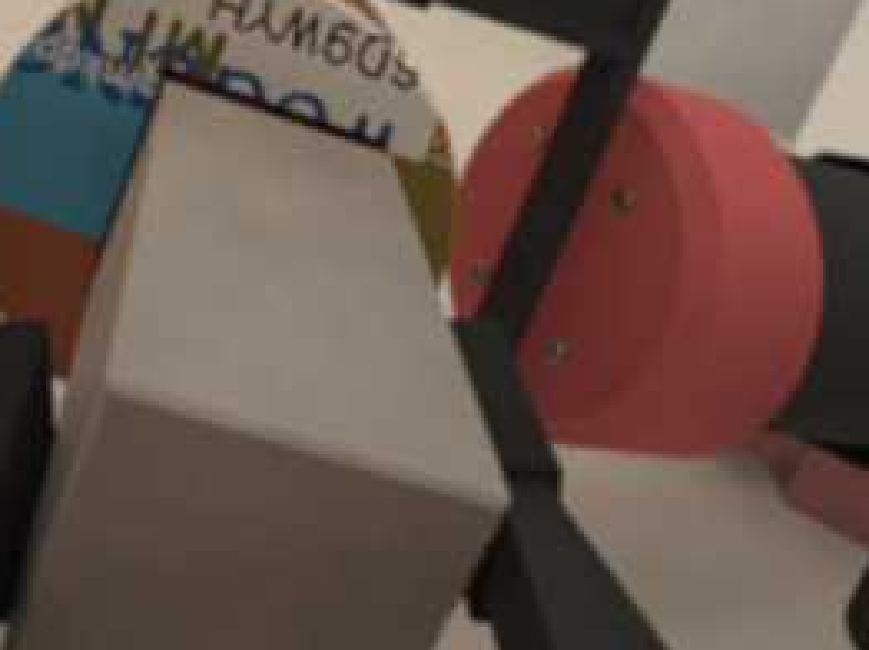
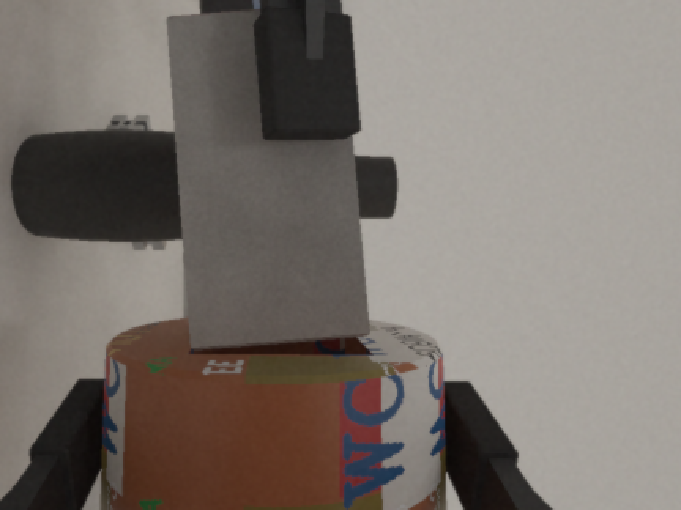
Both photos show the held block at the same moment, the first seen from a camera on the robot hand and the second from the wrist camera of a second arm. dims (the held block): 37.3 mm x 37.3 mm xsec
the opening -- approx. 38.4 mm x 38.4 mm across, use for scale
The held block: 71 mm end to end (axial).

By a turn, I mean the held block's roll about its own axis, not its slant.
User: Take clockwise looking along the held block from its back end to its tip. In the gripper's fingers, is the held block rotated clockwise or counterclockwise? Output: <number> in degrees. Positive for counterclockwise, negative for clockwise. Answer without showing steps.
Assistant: -20
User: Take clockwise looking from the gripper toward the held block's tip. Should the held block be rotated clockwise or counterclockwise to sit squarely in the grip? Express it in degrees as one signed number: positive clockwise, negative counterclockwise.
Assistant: -20
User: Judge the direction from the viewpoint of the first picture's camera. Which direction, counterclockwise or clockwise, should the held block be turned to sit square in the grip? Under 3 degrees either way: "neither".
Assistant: counterclockwise
